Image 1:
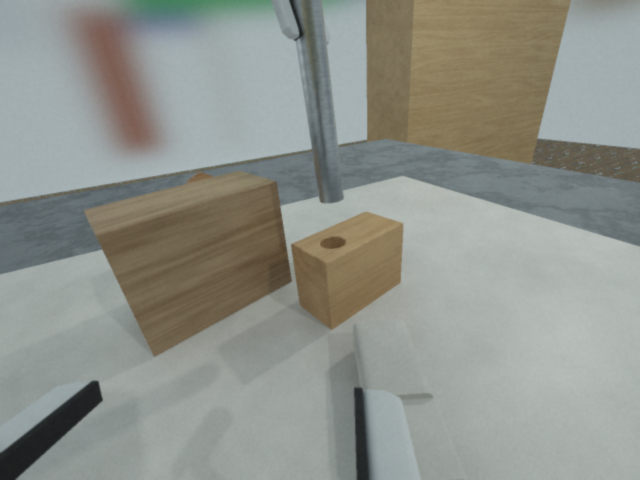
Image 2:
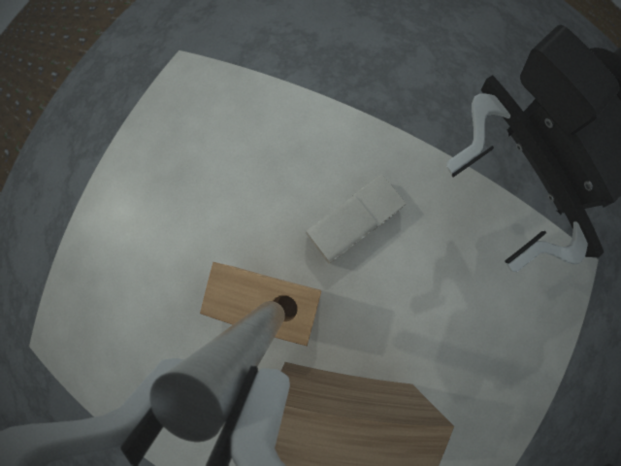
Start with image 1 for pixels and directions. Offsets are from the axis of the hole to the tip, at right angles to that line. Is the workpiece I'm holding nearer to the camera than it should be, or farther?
It's farther than it should be.

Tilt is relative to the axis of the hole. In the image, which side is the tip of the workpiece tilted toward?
Right

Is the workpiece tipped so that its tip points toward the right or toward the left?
Its tip points toward the right.

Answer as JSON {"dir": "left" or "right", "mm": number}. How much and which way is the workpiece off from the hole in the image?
{"dir": "right", "mm": 1.0}

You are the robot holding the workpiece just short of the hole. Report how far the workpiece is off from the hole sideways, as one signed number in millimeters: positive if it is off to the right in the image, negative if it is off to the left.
+1.0 mm

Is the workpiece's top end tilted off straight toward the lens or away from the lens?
Away from the lens, 2 degrees.

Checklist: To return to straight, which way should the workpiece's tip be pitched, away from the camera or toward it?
The tip should be pitched 2° away from the camera.

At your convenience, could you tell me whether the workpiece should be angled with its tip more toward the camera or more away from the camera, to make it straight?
Away
